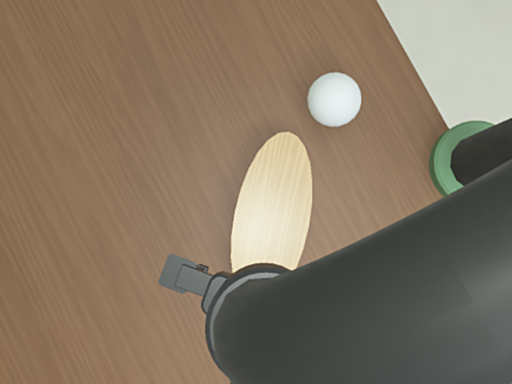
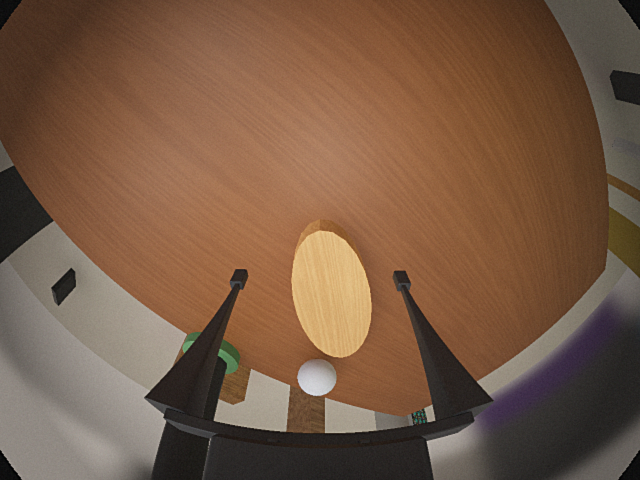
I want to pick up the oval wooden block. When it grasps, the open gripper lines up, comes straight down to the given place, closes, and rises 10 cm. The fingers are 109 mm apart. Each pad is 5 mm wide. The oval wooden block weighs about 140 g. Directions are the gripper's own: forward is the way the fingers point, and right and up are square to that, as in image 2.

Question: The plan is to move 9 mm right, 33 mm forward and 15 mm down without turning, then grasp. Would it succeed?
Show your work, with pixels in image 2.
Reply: Open fingertips: (269, 264) and (390, 264)
Their height above the table: 17 mm
Way in: clear.
The fingers overlap it by 4 mm from their tips.
Width at the pads: 61 mm
Once gripped, the pads press on it about 20° from head-on.
Weight: about 140 g
Center of mass: (333, 303), 54 mm horizontally from the middle of where it's gripped
The pads can hold that.
Answer: Yes

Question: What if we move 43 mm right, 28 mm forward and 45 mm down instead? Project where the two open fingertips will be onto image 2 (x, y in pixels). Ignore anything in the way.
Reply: (308, 293) and (418, 291)

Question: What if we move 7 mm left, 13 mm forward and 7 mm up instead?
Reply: (242, 255) and (382, 256)
